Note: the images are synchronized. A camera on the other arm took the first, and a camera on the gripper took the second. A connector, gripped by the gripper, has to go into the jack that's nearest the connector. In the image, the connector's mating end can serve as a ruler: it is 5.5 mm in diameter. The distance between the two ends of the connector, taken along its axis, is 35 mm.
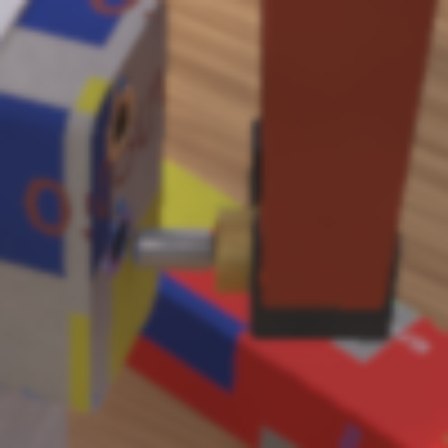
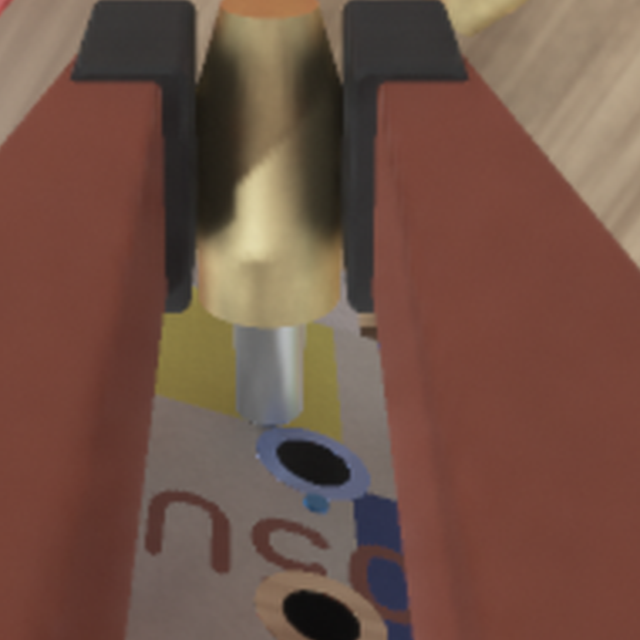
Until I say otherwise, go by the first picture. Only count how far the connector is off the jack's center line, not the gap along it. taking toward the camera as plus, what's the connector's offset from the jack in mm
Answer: -6 mm
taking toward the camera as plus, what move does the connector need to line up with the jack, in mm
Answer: +6 mm
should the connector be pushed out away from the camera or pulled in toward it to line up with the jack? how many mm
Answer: pulled in toward the camera, 6 mm
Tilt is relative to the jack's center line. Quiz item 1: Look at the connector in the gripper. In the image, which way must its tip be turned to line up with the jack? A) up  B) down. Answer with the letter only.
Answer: A
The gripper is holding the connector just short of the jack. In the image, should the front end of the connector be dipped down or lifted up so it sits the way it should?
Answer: up
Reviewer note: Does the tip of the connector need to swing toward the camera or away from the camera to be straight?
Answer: The tip needs to swing 13° away from the camera.
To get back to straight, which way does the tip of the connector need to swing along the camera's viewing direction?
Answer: Away from the camera
